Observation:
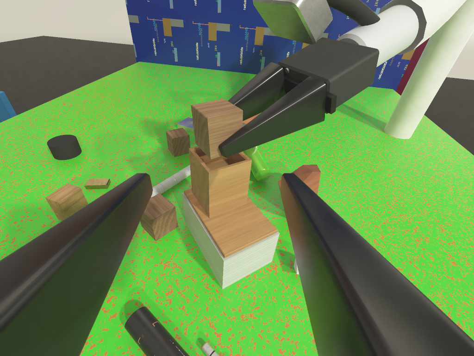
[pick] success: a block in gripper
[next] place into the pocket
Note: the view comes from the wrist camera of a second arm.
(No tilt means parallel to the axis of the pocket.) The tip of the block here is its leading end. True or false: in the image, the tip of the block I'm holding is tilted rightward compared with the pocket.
True

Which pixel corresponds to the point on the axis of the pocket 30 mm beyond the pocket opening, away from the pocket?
[220, 124]

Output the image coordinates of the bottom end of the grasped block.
[218, 147]

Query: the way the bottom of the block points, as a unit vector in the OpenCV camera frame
[0.00, 0.79, 0.61]

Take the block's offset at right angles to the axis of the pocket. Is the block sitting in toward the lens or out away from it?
in

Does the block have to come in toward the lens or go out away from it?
out

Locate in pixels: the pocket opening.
[219, 154]

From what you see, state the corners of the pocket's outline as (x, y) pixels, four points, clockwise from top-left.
[194, 149], [226, 141], [246, 159], [210, 169]

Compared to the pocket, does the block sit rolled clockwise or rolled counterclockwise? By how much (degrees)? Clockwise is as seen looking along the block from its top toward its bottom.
Counterclockwise, 0.2°

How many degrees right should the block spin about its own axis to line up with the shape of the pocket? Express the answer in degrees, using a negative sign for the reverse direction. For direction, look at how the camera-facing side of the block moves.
-0.2

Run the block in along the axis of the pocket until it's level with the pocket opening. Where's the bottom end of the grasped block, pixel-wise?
[218, 156]

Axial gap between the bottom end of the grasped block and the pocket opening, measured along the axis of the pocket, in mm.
11 mm

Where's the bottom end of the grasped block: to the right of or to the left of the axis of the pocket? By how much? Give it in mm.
Left, 1 mm

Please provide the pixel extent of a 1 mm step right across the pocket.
1.1

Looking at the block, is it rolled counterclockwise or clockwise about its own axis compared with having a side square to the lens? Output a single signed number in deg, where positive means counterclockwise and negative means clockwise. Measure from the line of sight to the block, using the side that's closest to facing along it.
26.4

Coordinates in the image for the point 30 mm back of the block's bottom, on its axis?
[216, 115]
